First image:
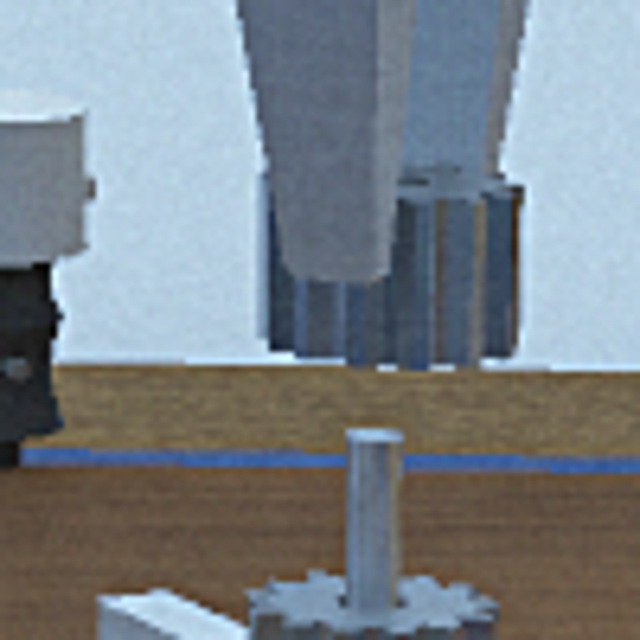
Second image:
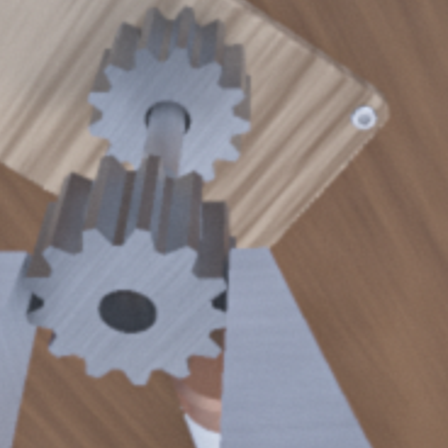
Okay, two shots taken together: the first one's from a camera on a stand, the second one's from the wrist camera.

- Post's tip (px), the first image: (374, 435)
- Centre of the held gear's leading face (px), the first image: (389, 345)
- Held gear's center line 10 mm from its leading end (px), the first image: (391, 262)
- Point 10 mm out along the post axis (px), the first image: (374, 354)
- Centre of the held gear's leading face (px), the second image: (139, 233)
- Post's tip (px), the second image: (157, 180)
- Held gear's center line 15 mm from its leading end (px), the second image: (130, 291)
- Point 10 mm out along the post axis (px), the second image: (152, 214)
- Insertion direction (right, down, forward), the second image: [-0.06, -0.42, 0.90]
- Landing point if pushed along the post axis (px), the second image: (146, 194)
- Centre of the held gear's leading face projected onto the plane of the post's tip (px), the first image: (388, 441)
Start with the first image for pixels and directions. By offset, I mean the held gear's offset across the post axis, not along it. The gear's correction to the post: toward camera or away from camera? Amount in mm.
Away from camera, 3.2 mm.
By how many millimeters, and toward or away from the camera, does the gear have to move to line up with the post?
3.2 mm away from the camera.
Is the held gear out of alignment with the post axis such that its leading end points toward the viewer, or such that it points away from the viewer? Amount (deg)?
0 degrees
